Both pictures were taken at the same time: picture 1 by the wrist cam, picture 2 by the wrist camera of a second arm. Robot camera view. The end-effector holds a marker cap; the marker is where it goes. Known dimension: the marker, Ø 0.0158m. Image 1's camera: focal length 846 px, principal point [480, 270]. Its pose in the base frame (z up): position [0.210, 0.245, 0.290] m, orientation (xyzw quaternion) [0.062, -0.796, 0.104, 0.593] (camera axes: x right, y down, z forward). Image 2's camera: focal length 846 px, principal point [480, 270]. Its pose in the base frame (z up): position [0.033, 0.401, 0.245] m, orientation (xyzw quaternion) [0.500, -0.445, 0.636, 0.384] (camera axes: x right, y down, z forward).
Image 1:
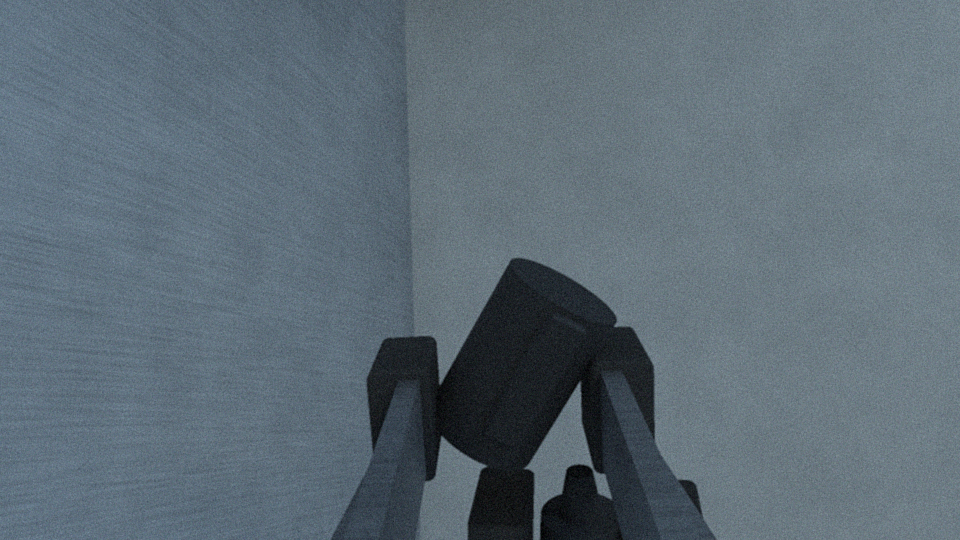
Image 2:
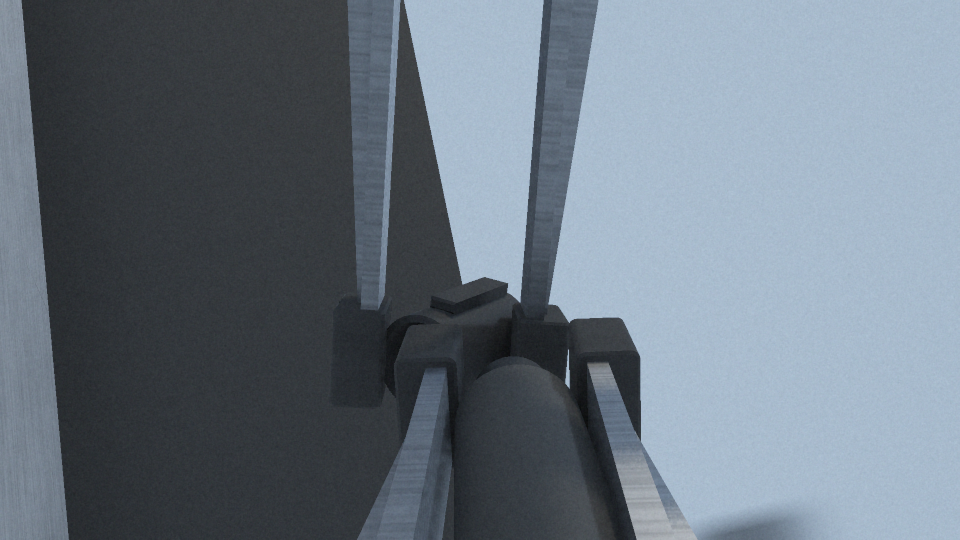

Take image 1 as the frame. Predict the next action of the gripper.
Swing the marker cap's tail end 31.0° left, pivoting on its leading end. Shift the marker cap 17.2 mm right and 1.0 mm towards the camera. Then guide it straight on.
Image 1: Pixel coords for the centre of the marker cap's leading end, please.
[479, 433]
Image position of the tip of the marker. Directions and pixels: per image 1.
[579, 471]
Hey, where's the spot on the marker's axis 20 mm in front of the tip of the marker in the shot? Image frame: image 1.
[577, 365]
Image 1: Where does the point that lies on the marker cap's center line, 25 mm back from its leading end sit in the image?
[549, 314]
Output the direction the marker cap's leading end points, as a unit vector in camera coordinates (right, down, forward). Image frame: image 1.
[-0.47, 0.84, 0.27]
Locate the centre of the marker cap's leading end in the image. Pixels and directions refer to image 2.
[419, 365]
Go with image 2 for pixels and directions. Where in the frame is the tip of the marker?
[509, 377]
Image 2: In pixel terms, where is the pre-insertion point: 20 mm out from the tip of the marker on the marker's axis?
[503, 343]
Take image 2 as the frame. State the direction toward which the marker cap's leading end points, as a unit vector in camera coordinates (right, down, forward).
[-0.49, 0.16, -0.86]
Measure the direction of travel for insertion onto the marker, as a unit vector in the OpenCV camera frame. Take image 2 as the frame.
[0.03, 0.23, -0.97]
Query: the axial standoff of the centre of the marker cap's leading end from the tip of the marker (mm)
7.5 mm
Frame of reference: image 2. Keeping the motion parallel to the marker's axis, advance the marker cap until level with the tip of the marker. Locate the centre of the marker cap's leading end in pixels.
[417, 378]
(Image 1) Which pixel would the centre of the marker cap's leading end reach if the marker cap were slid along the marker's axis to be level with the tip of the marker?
[481, 471]
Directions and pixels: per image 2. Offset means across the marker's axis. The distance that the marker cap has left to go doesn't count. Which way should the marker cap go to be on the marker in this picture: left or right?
right
